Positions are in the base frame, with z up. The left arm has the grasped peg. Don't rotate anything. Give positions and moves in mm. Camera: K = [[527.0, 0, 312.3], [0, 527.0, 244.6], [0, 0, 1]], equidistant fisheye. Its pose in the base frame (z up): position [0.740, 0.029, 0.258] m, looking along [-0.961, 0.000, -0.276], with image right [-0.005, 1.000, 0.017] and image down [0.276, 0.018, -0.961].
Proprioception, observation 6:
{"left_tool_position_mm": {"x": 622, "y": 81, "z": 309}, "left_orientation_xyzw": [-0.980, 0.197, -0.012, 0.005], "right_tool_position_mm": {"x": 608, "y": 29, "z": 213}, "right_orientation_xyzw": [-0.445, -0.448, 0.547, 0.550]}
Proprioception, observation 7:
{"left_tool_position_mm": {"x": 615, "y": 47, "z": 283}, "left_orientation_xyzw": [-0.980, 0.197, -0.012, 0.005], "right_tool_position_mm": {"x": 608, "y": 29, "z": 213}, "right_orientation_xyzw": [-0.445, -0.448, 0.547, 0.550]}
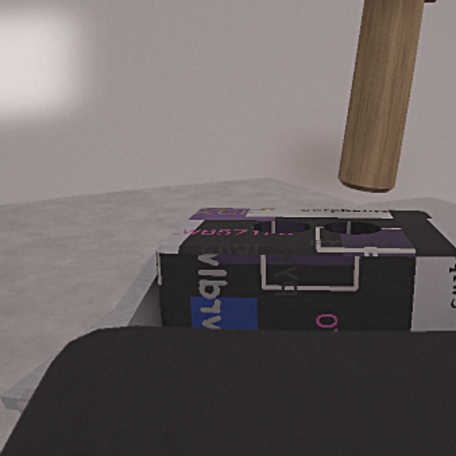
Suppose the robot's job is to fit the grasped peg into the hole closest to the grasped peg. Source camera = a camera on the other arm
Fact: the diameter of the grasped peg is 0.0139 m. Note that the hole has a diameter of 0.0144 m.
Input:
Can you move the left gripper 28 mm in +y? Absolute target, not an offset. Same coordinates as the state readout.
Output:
{"x": 615, "y": 75, "z": 283}

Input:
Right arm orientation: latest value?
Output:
[-0.445, -0.448, 0.547, 0.550]
